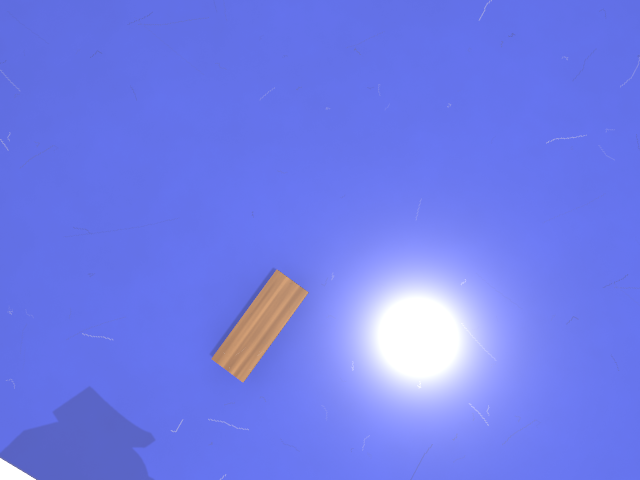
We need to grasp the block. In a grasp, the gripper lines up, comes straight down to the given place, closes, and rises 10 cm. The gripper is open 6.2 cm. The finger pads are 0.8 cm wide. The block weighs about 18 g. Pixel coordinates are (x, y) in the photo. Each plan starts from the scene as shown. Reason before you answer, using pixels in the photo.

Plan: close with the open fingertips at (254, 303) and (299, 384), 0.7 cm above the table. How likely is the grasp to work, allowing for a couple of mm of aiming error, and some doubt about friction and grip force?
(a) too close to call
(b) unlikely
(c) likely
Way in: a finger hits the block at (256, 301).
Answer: b

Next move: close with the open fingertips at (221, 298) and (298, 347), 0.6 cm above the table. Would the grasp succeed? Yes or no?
Way in: clear.
The fingers overlap it by 1.0 cm from their tips.
Width at the pads: 2.6 cm
Once gripped, the pads press on it head-on.
Weight: about 18 g
Center of mass: (261, 324), 0.1 cm horizontally from the middle of where it's gripped
The pads can hold that.
Answer: Yes

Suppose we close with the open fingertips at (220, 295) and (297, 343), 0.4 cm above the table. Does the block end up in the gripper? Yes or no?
Way in: clear.
The fingers overlap it by 1.2 cm from their tips.
Width at the pads: 2.6 cm
Once gripped, the pads press on it head-on.
Weight: about 18 g
Center of mass: (261, 324), 0.2 cm horizontally from the middle of where it's gripped
The pads can hold that.
Answer: Yes

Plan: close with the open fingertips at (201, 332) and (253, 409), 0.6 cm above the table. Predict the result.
Way in: clear.
The fingers overlap it by 1.0 cm from their tips.
They meet a corner or a slope.
That's too steep for friction to hold.
Answer: It slips out as the fingers close.

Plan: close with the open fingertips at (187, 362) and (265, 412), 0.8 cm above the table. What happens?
Way in: clear.
Between the pads: nothing. They close 0.6 cm to the side of it.
Answer: The fingers miss it, and close on air.

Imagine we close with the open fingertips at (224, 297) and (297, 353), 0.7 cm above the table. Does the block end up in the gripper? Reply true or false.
Way in: clear.
The fingers overlap it by 0.9 cm from their tips.
Width at the pads: 2.6 cm
Once gripped, the pads press on it head-on.
Weight: about 18 g
Center of mass: (261, 324), 0.1 cm horizontally from the middle of where it's gripped
The pads can hold that.
Answer: true

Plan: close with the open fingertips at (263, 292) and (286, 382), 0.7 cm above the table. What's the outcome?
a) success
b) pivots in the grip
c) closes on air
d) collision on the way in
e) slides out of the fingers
Way in: a finger hits the block at (259, 293).
Answer: d
